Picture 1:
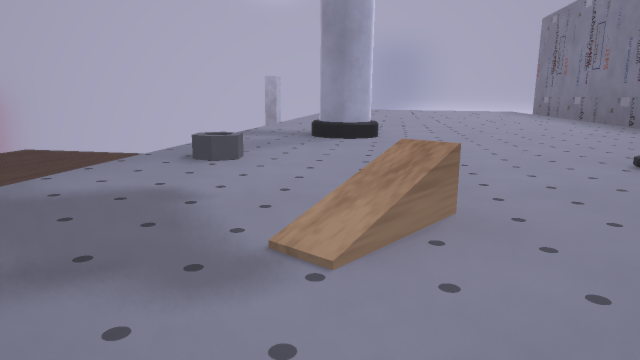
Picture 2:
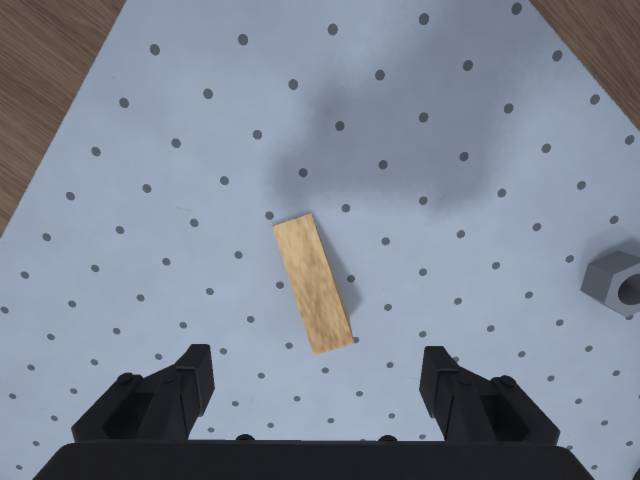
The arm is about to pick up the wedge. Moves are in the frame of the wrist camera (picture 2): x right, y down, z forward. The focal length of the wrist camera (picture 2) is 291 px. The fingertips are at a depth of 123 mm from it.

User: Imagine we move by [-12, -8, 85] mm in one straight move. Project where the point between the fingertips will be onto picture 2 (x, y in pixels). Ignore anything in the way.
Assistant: [301, 305]

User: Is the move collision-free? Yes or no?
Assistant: Yes

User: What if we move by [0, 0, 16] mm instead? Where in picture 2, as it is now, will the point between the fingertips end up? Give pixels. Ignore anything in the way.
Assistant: [317, 353]

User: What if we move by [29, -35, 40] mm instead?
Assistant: [369, 273]
